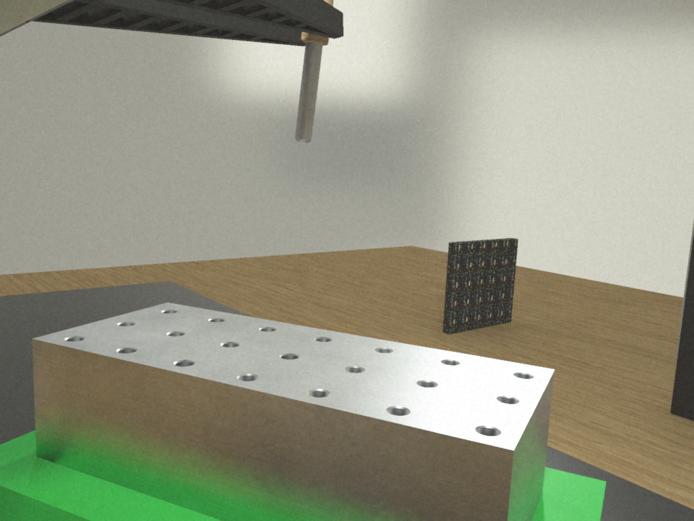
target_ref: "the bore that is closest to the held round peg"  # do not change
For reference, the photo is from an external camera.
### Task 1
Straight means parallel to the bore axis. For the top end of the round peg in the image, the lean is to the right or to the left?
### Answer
right
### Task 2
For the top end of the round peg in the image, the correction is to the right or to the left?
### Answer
left
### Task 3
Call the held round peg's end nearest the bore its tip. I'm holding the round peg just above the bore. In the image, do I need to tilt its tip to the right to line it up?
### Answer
Yes
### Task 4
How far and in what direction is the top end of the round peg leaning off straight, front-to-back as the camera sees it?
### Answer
5° toward the camera
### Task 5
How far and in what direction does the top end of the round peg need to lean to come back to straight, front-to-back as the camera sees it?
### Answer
5° away from the camera
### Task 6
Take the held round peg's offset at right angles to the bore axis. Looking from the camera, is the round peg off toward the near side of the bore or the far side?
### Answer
Far side
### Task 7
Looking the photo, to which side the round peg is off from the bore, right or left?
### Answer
Right
